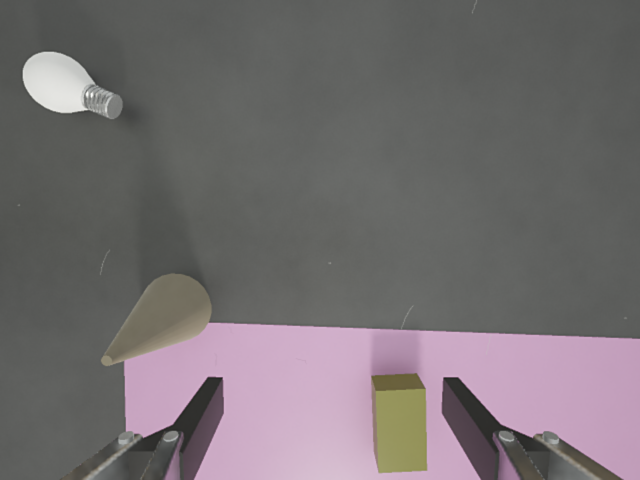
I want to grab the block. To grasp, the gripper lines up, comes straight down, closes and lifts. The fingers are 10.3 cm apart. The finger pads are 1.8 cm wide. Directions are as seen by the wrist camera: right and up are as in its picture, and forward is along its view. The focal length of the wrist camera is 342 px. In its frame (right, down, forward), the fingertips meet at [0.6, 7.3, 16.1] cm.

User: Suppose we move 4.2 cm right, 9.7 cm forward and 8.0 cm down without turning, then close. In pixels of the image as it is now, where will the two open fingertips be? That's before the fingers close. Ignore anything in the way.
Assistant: [315, 442] and [451, 442]

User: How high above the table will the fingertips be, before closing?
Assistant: 1.4 cm

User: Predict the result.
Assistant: It's held firmly, and lifts cleanly.
